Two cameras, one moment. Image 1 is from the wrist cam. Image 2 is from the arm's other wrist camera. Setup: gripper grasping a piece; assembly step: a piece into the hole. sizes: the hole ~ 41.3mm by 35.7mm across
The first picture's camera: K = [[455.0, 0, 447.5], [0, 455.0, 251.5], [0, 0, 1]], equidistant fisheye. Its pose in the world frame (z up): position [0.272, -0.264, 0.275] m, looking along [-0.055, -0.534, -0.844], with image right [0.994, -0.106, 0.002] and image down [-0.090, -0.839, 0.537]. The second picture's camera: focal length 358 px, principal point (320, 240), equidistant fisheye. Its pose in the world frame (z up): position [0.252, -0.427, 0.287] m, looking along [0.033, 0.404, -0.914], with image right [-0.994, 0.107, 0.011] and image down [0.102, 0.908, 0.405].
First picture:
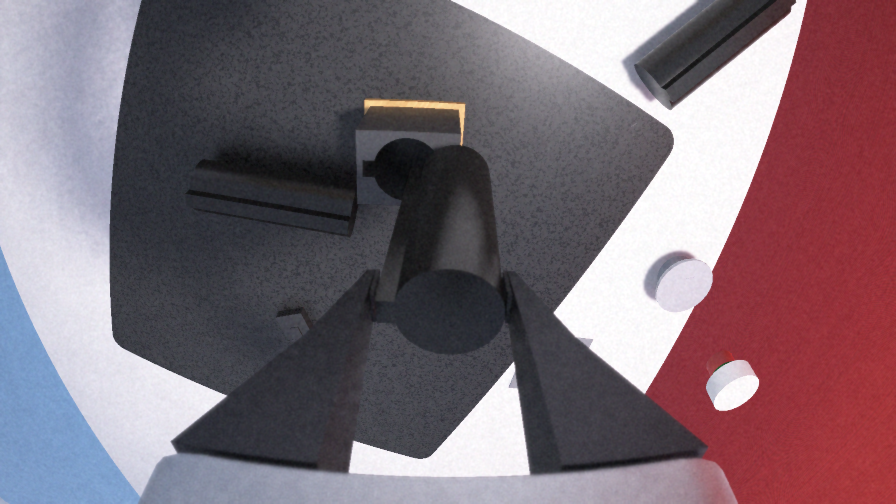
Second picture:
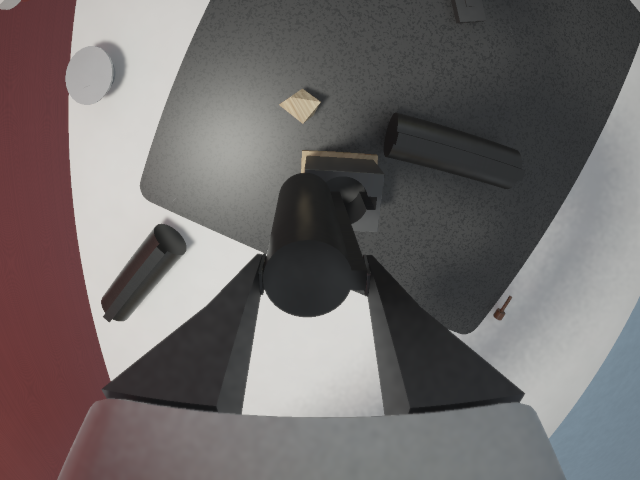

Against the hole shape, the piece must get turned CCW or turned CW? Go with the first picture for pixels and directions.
CW
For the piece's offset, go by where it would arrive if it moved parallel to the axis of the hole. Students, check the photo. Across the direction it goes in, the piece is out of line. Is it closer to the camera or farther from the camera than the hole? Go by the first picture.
Farther
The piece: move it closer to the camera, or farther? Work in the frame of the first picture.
Closer
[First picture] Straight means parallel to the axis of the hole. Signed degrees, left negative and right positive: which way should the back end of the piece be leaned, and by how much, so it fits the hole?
+2°
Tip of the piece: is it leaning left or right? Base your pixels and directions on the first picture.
Right.
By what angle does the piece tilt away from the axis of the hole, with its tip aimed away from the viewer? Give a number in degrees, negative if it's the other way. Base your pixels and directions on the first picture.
0
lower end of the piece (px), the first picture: (455, 176)
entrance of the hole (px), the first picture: (406, 170)
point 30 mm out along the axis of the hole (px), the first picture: (401, 194)
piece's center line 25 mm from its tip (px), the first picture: (454, 197)
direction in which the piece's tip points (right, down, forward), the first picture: [0.04, -0.54, 0.84]
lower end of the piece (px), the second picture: (304, 198)
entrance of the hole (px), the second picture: (342, 201)
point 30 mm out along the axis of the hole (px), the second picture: (346, 216)
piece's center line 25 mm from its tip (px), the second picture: (305, 210)
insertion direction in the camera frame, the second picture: [-0.01, -0.41, 0.91]
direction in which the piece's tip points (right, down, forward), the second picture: [-0.05, -0.40, 0.91]
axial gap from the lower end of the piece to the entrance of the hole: 1.7 mm
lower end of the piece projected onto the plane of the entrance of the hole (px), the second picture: (305, 197)
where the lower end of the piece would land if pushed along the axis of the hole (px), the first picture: (455, 175)
